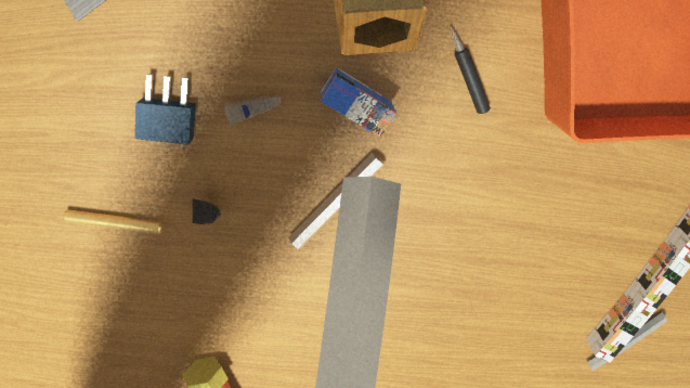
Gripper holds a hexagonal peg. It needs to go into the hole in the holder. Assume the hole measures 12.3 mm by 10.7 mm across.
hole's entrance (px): [381, 33]
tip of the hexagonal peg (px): [372, 184]
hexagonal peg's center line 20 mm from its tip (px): [359, 292]
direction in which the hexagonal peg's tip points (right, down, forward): [0.13, -0.99, 0.05]
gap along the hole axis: 29 mm
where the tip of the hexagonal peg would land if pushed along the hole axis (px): [353, 46]
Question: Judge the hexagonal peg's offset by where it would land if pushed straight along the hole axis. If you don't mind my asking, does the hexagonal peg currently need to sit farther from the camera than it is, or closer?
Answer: closer
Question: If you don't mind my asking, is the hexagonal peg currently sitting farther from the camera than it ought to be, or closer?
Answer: farther
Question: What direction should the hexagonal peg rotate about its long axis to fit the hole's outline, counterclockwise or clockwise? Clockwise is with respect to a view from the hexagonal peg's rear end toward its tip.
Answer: clockwise
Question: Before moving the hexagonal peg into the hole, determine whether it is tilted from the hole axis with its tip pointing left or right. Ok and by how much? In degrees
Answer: 13° right
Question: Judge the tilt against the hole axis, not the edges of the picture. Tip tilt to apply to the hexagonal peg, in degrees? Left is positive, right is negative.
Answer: +13°
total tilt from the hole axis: 13°
